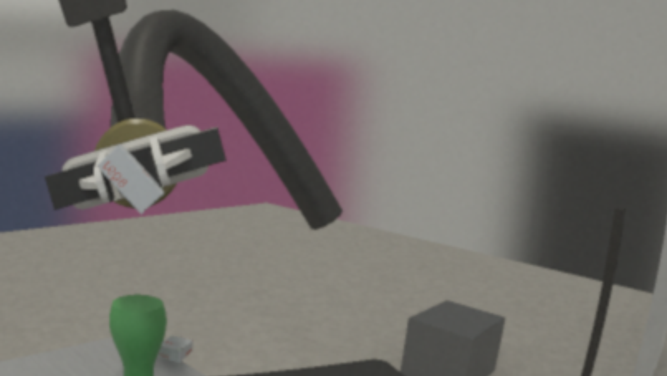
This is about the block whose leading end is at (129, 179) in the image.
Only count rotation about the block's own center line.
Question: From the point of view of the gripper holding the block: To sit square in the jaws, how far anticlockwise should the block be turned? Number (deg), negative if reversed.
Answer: 27
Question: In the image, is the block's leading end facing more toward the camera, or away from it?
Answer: Toward
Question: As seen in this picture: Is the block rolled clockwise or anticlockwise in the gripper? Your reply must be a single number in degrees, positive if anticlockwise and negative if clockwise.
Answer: 27
